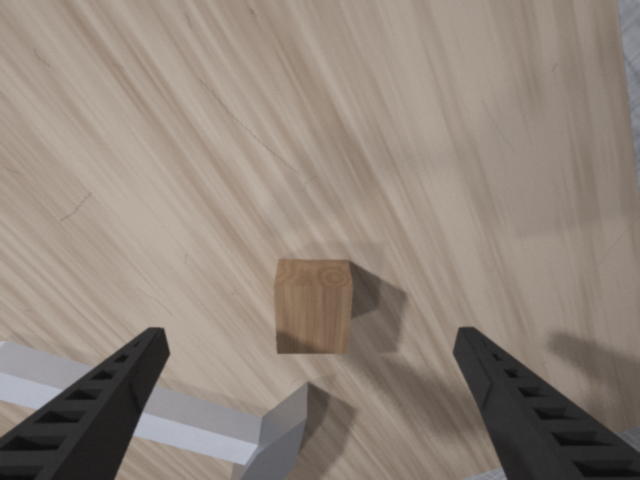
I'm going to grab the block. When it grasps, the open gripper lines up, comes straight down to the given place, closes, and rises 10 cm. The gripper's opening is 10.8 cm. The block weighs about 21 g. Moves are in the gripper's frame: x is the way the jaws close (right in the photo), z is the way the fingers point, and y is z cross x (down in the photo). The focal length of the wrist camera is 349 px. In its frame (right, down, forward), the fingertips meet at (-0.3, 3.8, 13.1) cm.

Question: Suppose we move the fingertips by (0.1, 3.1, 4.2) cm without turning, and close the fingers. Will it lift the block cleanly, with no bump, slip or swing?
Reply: Yes

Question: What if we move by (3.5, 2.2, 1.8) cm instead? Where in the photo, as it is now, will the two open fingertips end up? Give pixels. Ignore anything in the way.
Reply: (270, 348) and (507, 348)
